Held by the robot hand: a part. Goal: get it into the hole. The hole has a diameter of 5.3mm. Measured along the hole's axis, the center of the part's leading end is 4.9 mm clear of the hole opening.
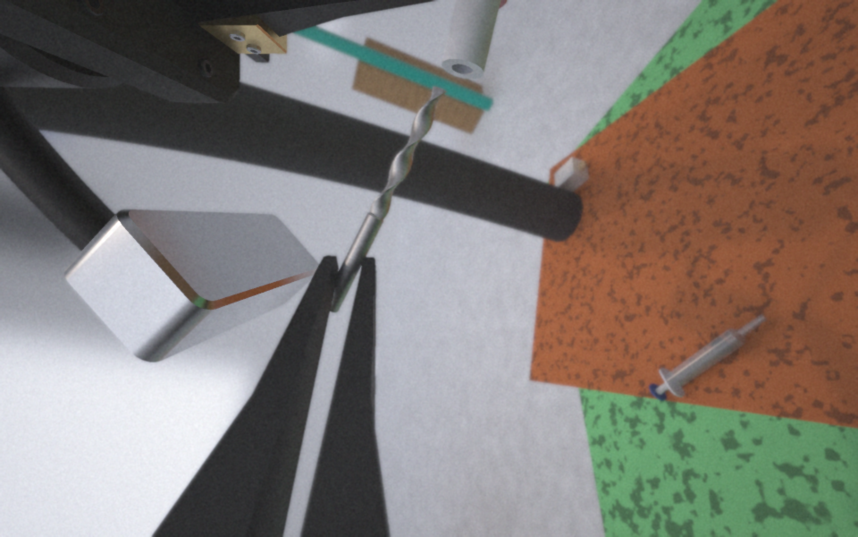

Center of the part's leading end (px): (439, 89)
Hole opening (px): (462, 69)
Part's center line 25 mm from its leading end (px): (392, 182)
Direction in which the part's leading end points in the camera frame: [0.47, -0.87, -0.14]
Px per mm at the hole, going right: 4.3
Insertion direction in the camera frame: [0.22, -0.97, -0.11]
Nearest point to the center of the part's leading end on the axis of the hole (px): (457, 90)
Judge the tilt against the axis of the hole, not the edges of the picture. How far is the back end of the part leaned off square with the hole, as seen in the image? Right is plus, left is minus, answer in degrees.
-15°
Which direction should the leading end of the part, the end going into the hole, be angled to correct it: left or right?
left
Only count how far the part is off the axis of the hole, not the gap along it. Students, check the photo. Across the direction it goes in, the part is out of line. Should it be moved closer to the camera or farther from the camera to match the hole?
Closer
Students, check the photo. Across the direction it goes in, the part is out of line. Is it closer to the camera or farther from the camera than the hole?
Farther
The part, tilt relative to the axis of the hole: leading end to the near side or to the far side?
Near side
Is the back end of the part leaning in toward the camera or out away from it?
away
